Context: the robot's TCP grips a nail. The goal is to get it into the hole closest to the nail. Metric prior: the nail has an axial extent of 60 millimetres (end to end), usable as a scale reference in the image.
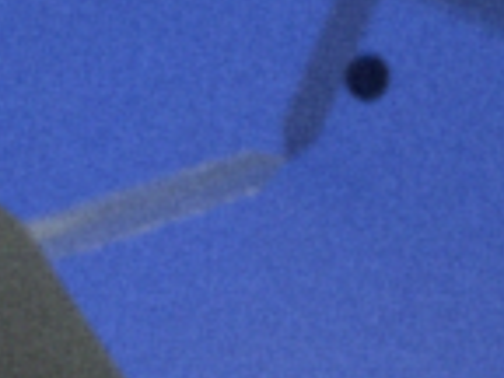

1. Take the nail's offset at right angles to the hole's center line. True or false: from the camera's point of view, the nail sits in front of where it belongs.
False

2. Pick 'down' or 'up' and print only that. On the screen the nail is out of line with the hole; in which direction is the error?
down

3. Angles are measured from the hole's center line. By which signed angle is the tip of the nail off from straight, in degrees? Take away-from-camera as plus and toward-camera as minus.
-3.1°

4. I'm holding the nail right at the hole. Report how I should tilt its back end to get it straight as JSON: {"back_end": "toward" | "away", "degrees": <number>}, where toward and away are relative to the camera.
{"back_end": "toward", "degrees": 3.1}

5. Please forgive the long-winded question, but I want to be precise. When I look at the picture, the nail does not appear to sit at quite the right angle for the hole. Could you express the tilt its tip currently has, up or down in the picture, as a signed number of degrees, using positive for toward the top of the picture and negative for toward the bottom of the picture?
+8.8°
